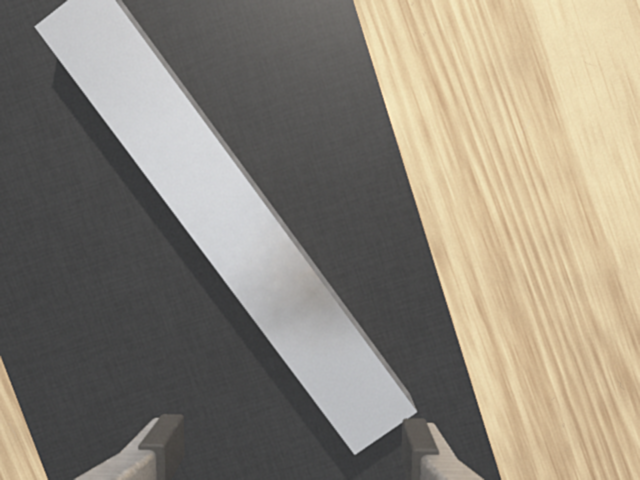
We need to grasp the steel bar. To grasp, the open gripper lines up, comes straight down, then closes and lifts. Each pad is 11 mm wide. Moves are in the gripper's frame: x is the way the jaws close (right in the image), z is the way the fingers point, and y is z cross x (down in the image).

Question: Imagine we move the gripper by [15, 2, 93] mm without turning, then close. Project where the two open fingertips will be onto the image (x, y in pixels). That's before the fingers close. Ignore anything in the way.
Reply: [268, 351] and [404, 353]

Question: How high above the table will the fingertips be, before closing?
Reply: 18 mm

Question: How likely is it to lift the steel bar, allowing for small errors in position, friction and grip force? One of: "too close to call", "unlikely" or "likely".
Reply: unlikely
